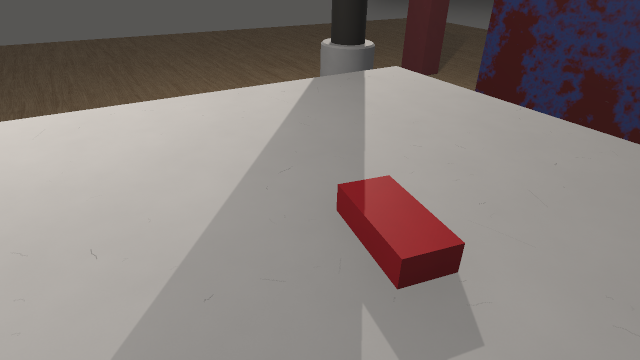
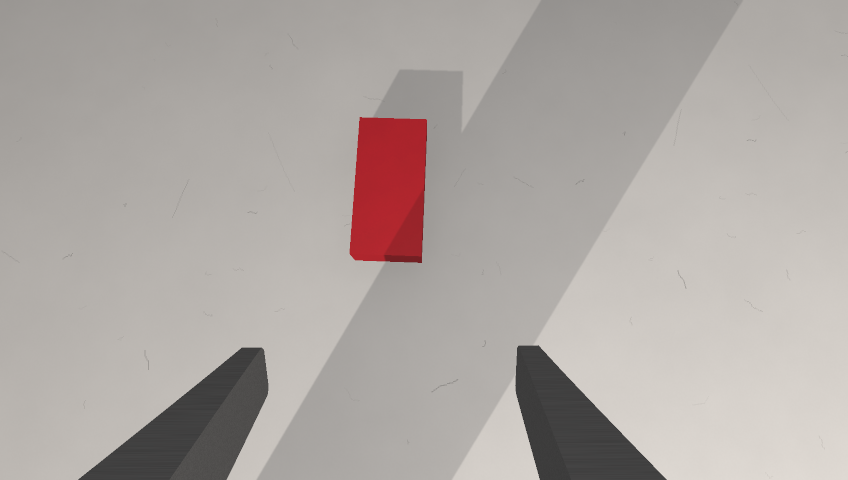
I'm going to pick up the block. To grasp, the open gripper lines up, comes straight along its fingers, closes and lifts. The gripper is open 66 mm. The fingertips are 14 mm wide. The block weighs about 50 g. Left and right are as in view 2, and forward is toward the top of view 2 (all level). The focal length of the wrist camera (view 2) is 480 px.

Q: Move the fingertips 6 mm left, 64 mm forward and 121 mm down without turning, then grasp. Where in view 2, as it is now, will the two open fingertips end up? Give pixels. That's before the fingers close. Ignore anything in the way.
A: [338, 237] and [460, 235]

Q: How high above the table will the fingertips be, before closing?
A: 10 mm

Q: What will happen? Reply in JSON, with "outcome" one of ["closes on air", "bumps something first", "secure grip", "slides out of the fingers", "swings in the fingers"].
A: {"outcome": "secure grip"}
